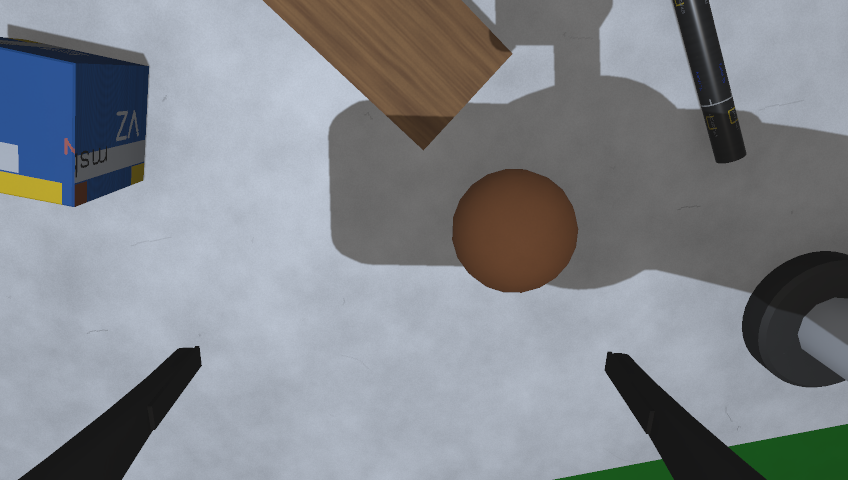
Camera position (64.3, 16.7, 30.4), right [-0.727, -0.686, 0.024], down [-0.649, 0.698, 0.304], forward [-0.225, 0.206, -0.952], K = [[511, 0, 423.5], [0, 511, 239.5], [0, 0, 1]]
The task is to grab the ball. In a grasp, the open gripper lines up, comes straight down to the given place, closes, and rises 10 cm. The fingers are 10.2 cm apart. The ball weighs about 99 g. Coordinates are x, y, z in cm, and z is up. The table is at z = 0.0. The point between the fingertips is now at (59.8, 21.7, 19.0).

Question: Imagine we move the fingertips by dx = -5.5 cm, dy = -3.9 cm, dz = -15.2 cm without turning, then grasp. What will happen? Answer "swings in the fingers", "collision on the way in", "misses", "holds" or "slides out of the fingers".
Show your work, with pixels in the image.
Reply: Open fingertips: (437, 223) and (623, 227)
Their height above the table: 3.8 cm
Way in: clear.
The fingers overlap it by 3.0 cm from their tips.
Width at the pads: 6.6 cm
Once gripped, the pads press on it about 10° from head-on.
Weight: about 99 g
Center of mass: (513, 230), 0.5 cm horizontally from the middle of where it's gripped
The pads can hold that.
Answer: holds

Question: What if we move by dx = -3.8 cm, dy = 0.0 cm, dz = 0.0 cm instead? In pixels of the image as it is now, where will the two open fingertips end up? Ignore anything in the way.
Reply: (318, 440) and (695, 443)

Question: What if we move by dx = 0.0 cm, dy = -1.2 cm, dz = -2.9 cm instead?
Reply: (262, 279) and (601, 285)

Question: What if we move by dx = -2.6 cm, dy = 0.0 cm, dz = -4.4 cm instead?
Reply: (314, 334) and (608, 338)
